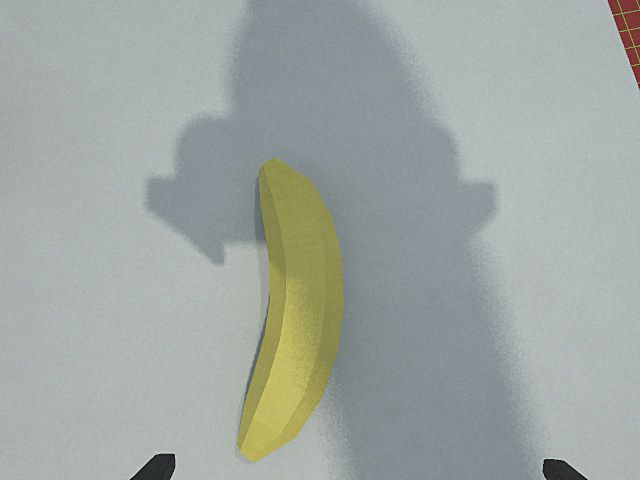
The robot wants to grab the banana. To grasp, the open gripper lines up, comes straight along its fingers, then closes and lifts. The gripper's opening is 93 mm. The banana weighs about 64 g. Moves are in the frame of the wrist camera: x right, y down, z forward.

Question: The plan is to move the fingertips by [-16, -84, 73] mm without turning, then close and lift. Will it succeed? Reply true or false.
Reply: false

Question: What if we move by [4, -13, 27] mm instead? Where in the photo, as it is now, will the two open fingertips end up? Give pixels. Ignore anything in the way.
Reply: [213, 381] and [517, 385]

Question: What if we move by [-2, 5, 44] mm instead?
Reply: [205, 418] and [478, 422]

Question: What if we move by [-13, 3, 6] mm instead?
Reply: [131, 460] and [481, 465]
